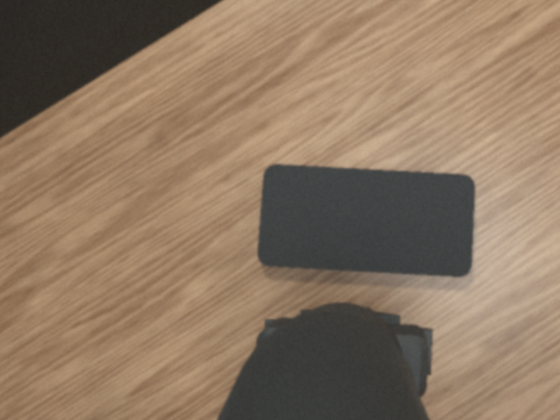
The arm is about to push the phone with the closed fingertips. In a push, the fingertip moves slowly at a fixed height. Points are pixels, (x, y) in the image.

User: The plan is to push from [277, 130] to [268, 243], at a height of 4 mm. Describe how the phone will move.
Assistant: It slides, and turns counterclockwise by about 35° (seen from above).
